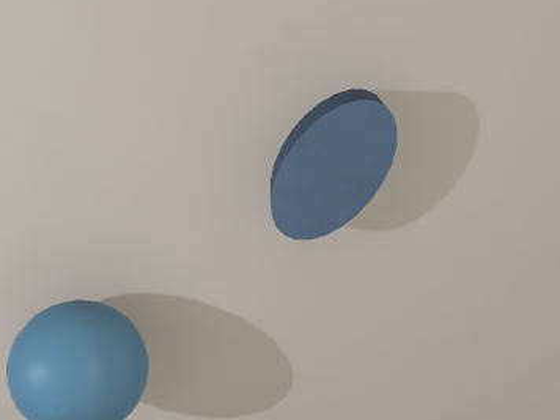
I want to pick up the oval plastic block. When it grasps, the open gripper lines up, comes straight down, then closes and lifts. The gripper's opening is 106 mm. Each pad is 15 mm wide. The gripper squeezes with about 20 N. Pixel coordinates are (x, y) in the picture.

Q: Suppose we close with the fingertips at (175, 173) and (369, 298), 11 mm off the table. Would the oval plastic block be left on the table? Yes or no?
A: Yes
